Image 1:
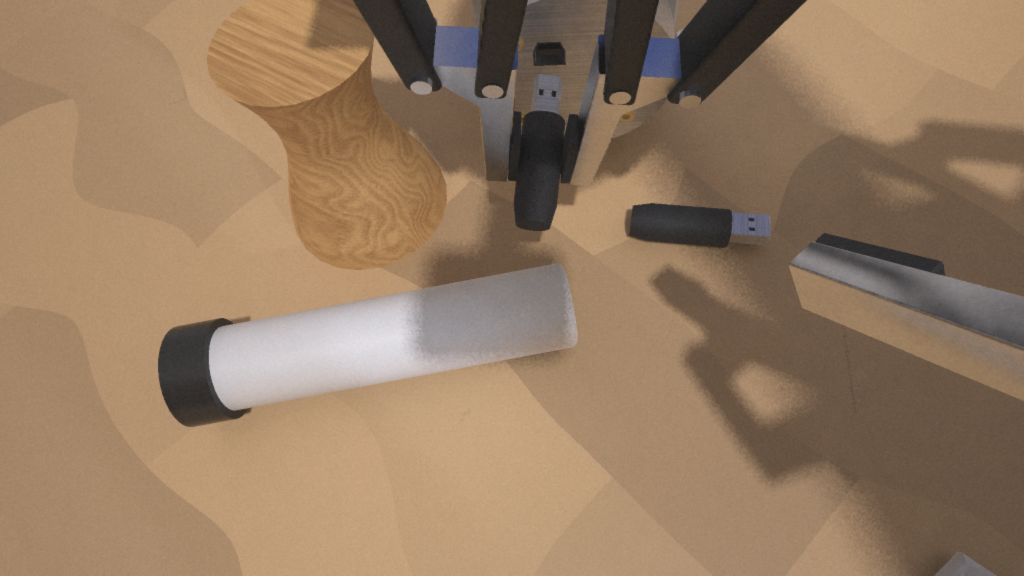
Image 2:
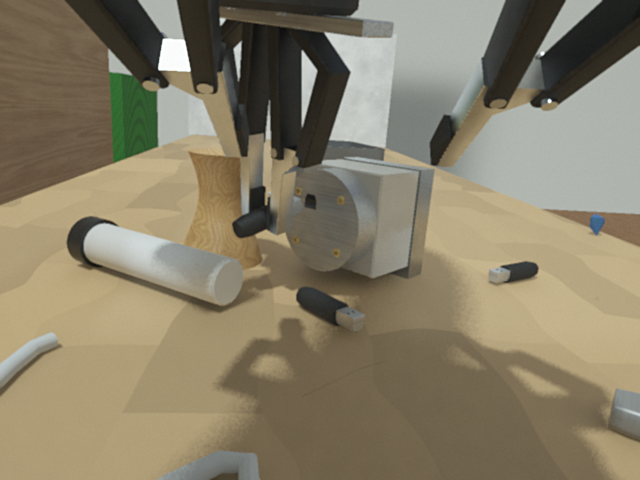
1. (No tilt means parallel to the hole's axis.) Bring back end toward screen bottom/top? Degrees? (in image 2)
Toward screen top, 13°

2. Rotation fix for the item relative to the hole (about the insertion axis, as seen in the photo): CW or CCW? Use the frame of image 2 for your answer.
CCW

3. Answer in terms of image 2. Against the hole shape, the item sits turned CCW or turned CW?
CW

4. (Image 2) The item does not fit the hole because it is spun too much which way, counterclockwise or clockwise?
clockwise

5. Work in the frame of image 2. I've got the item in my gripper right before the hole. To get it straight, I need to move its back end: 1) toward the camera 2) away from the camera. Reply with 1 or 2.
1

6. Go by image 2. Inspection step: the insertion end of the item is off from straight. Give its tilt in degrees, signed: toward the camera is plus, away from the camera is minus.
10°
